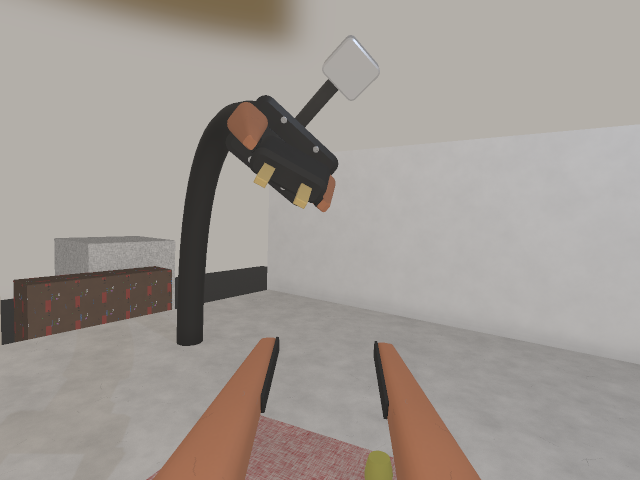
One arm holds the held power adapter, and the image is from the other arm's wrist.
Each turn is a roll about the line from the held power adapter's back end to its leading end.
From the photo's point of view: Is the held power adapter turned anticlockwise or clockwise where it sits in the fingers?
anticlockwise
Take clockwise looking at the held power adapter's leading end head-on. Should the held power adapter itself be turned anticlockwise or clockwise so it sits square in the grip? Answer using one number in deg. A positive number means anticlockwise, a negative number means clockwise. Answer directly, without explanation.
-14
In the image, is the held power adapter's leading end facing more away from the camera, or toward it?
toward
